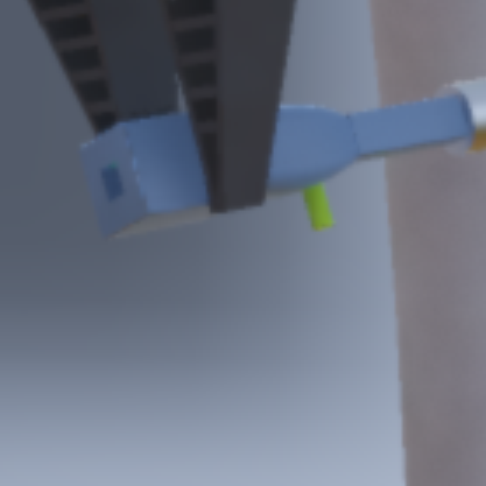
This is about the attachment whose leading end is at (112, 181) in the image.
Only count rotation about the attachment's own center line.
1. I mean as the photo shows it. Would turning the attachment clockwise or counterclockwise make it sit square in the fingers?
clockwise
